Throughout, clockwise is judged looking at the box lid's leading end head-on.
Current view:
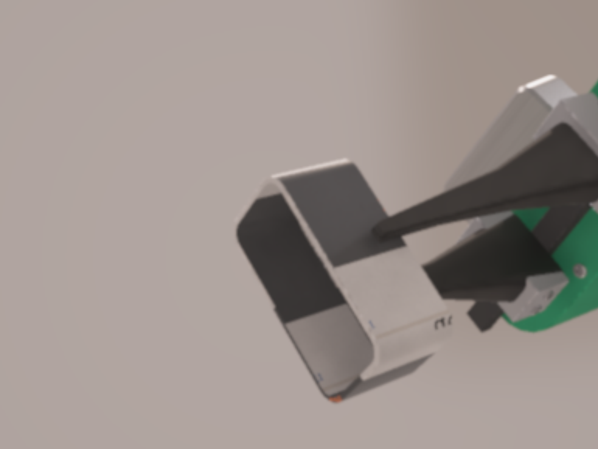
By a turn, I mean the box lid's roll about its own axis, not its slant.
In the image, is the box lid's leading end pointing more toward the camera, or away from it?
toward

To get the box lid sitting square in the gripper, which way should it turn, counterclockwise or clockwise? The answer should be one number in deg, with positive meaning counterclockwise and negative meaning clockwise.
7
